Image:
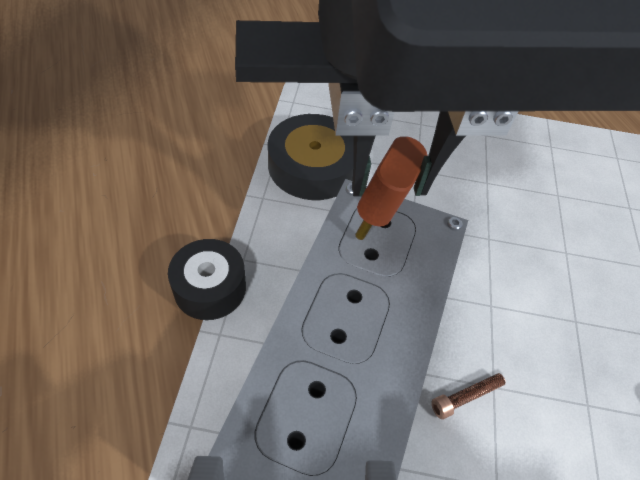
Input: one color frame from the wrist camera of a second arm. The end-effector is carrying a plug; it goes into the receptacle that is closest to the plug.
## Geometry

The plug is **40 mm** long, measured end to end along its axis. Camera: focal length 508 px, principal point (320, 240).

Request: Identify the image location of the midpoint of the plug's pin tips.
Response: (367, 222)
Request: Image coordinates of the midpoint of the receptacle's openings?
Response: (378, 238)
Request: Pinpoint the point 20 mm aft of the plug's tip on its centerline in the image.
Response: (384, 193)
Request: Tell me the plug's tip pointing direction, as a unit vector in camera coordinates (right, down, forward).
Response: [-0.29, 0.58, 0.77]
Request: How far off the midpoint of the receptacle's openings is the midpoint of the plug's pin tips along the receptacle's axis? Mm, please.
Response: 2 mm
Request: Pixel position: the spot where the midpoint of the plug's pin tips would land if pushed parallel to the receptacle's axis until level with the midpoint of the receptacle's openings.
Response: (366, 225)
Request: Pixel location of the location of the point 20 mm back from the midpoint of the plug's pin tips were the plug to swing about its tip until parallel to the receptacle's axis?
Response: (374, 193)
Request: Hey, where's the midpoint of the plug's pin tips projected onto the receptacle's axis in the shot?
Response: (378, 235)
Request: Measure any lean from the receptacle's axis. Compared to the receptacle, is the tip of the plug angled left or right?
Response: Left.
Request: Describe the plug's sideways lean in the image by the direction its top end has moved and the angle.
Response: Right, 12°
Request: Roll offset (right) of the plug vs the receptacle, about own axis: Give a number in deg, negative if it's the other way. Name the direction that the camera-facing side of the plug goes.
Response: -4
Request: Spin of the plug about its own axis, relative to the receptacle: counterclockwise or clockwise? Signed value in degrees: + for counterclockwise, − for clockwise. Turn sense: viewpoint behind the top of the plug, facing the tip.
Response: -4
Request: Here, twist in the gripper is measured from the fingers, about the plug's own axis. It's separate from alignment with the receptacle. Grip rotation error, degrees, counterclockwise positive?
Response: -30°
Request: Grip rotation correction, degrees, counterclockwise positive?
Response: +30°
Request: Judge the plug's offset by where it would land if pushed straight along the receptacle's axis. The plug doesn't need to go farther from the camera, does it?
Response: No, it doesn't.
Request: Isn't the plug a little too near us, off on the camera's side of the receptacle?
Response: No
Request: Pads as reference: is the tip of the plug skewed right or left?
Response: Left
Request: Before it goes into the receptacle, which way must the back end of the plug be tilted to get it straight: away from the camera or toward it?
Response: The back end must be tilted 4° toward the camera.
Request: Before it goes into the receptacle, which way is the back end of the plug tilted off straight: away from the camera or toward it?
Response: The back end is tilted 4° away from the camera.
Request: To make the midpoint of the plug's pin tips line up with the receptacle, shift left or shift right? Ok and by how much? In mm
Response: 6 mm right
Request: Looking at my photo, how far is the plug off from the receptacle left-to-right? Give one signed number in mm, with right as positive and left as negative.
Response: -6 mm
